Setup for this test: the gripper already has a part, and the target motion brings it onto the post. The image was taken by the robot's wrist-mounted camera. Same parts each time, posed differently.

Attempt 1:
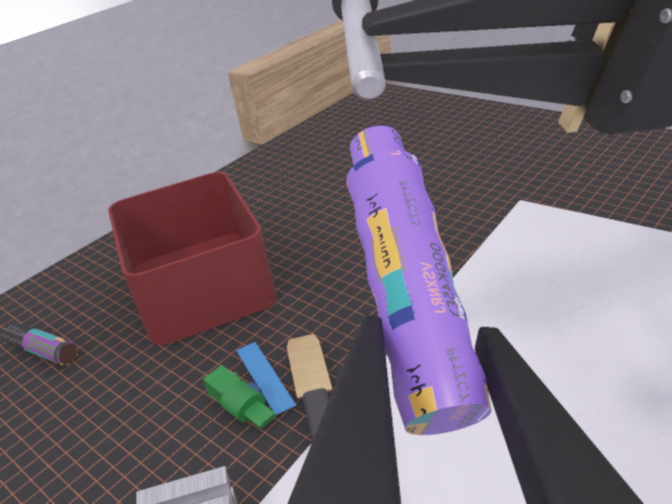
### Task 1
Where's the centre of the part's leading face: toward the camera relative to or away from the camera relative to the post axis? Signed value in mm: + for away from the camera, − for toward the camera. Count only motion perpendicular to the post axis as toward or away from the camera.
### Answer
3
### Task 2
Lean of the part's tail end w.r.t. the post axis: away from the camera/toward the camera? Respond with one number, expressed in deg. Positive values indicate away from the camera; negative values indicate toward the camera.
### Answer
11
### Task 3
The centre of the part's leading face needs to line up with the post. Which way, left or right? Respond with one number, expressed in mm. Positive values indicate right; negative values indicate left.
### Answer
1
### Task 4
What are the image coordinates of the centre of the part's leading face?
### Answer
(375, 143)

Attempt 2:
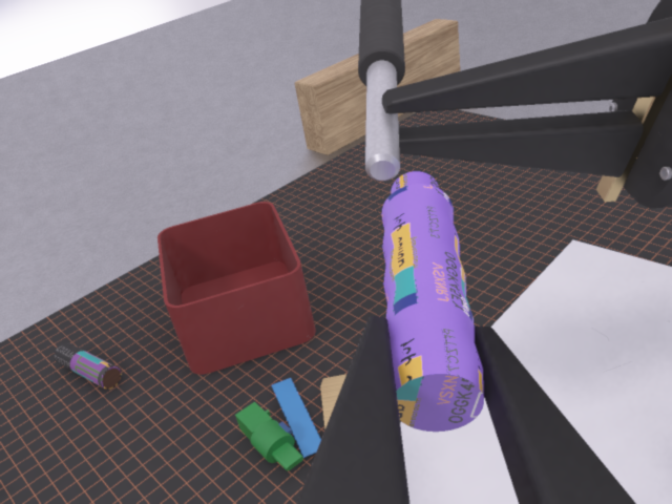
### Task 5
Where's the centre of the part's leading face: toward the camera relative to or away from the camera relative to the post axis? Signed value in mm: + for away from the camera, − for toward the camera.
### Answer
9
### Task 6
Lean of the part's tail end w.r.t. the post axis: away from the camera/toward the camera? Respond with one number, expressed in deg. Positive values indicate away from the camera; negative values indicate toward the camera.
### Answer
-8
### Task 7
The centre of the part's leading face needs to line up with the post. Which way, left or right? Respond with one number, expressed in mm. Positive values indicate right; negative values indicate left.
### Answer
-10
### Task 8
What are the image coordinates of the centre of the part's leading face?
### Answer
(414, 191)

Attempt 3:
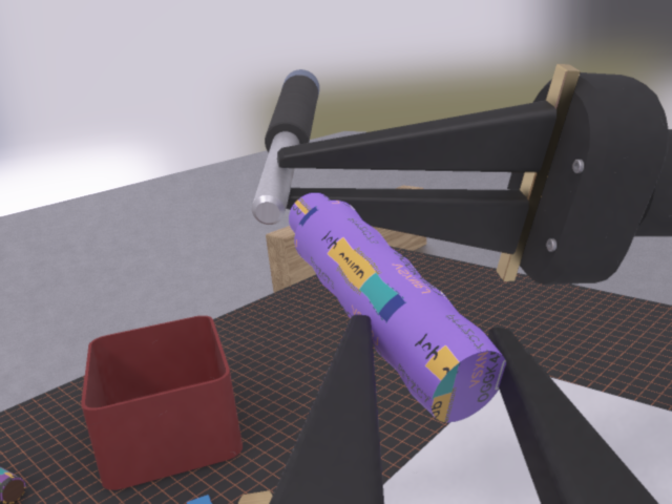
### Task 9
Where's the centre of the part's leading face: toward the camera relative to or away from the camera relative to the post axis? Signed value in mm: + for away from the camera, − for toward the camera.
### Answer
-5
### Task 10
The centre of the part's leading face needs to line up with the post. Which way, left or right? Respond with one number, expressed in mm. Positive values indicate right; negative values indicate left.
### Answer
-14
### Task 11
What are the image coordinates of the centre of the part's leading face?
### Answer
(310, 214)

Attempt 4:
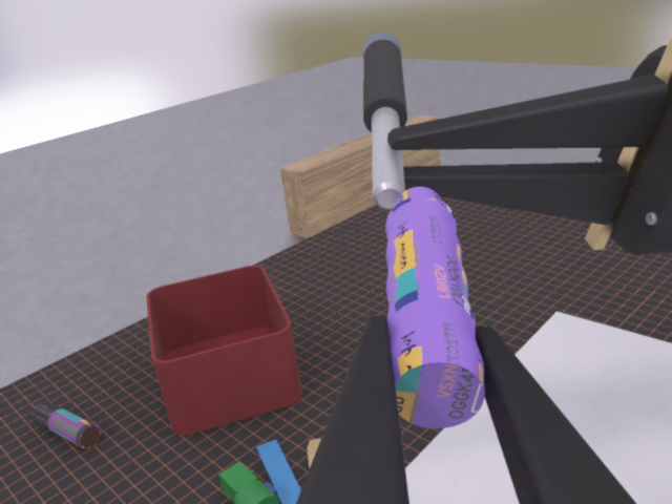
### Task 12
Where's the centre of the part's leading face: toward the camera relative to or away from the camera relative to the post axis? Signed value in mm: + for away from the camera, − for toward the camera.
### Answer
2
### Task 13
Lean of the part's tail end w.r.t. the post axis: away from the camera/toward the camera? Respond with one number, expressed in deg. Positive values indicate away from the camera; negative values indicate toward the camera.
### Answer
-6
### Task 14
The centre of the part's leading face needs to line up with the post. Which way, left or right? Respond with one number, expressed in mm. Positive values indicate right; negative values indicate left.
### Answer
-10
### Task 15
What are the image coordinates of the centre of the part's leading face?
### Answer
(418, 207)

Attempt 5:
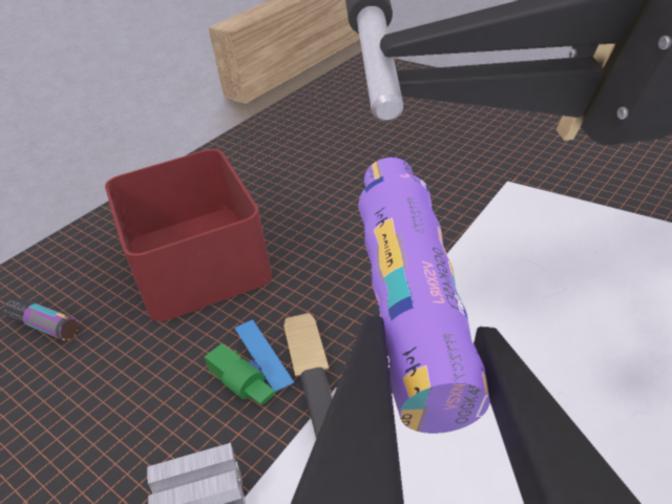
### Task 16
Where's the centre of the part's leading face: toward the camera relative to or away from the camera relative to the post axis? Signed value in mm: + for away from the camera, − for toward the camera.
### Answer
2
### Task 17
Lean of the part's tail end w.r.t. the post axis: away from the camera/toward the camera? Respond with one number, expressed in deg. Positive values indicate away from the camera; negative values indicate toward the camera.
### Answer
-7
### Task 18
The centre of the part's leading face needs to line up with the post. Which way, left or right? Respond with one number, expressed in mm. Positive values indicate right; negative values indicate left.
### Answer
4
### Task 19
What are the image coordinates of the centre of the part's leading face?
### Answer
(388, 177)

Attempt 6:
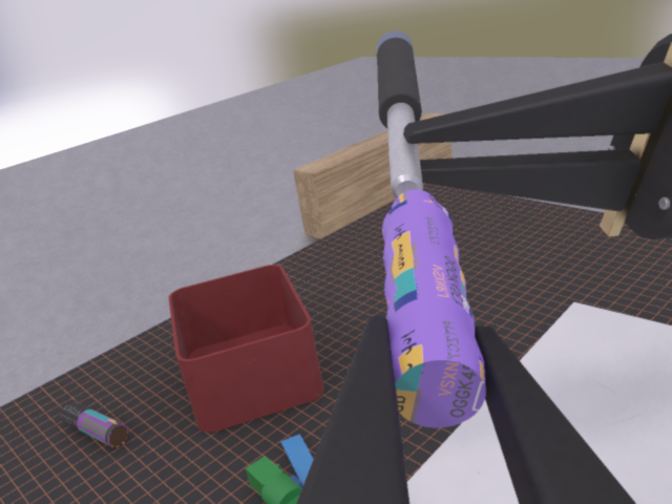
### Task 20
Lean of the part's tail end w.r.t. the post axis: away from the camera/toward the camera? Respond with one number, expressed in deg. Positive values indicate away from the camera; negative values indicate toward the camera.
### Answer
-7
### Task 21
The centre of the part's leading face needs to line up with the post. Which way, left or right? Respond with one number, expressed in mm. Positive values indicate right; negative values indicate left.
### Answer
-2
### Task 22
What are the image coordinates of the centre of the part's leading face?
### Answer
(414, 210)

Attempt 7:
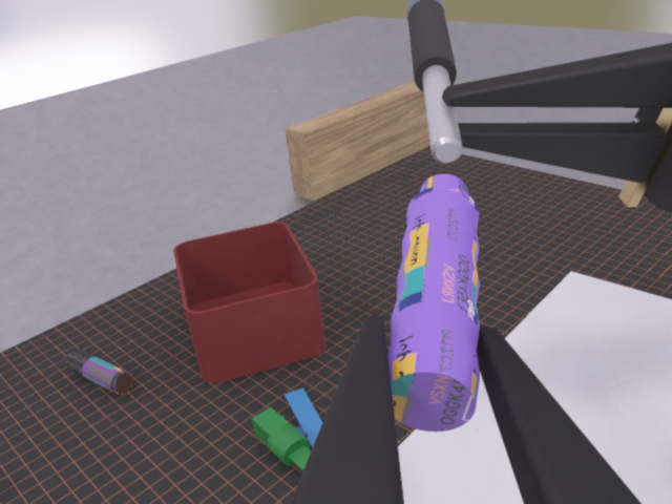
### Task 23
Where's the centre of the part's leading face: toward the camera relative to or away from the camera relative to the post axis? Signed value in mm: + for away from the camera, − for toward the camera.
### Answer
-2
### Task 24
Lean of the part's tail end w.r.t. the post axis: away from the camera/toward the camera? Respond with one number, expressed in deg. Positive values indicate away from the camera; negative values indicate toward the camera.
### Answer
-5
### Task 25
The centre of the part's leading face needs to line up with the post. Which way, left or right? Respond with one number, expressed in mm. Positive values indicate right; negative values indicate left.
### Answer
3
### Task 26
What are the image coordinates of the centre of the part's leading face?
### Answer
(443, 194)

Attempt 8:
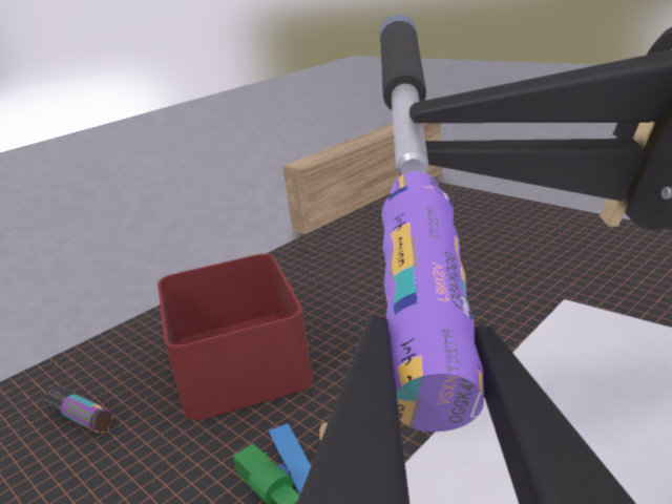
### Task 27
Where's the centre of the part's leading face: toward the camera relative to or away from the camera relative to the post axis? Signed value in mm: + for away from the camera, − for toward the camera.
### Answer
0
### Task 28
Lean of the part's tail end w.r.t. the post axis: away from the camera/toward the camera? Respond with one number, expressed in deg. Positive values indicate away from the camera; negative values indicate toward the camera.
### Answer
0
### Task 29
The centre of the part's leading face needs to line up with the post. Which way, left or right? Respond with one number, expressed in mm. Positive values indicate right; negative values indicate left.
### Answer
0
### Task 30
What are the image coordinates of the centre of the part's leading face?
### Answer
(414, 191)
